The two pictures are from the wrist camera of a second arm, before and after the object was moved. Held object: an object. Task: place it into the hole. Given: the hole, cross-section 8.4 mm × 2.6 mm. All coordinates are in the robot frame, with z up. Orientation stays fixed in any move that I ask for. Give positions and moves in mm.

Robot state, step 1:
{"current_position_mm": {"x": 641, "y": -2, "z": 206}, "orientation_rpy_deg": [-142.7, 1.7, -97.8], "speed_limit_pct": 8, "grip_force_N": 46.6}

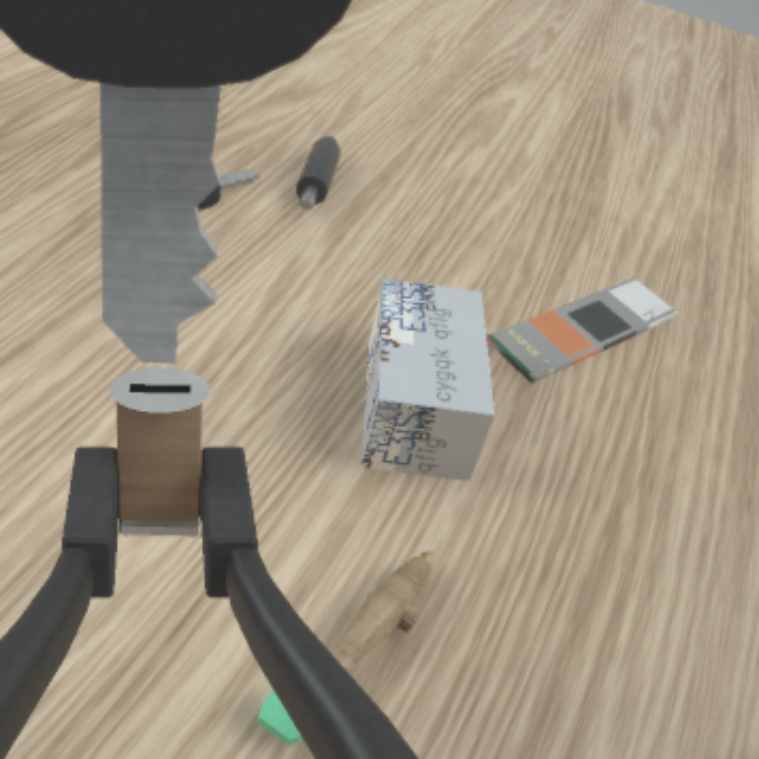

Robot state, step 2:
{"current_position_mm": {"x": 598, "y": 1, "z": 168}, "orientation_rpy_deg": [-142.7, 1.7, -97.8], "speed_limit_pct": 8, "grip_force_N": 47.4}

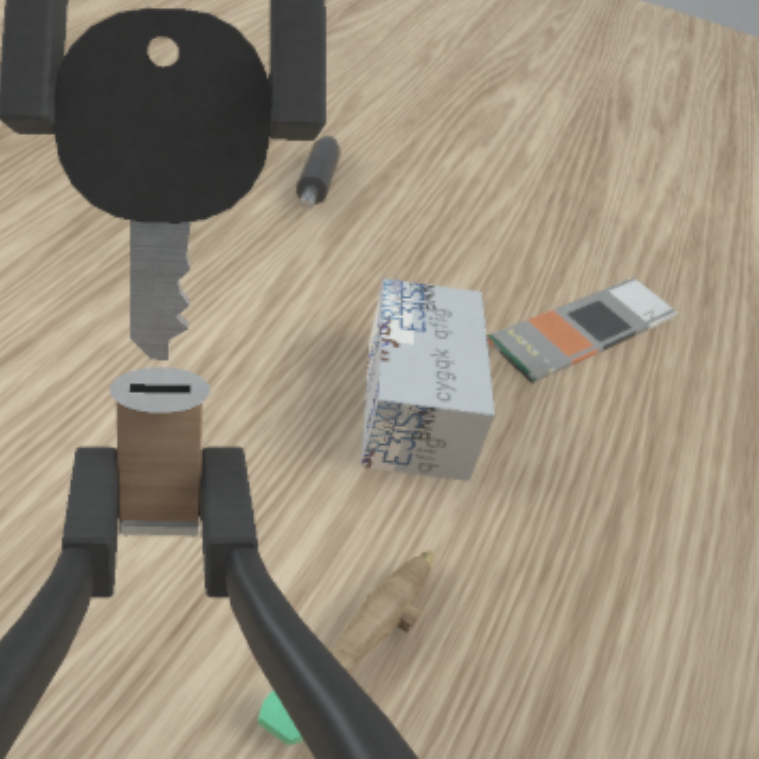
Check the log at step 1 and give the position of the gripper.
{"x": 641, "y": -2, "z": 206}

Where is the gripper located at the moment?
{"x": 598, "y": 1, "z": 168}
